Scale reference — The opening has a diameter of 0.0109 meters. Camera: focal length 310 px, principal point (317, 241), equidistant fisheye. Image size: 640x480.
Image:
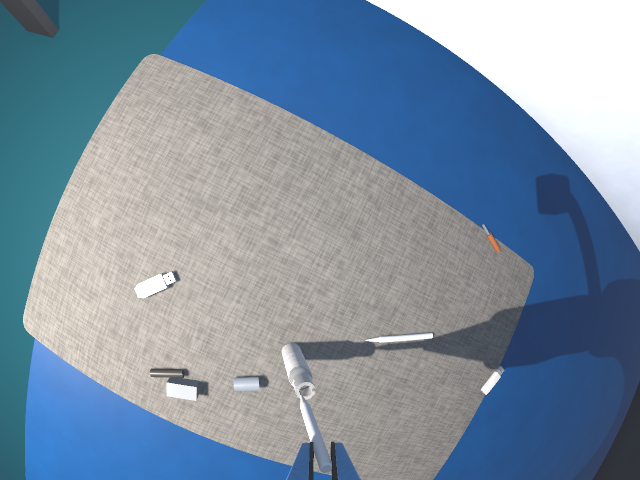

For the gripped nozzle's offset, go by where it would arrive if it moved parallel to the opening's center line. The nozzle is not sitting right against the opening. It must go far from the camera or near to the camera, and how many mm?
Far from the camera, by 2.4 mm.

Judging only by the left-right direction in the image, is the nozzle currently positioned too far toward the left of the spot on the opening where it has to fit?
Yes

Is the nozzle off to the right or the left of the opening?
It's off to the left.
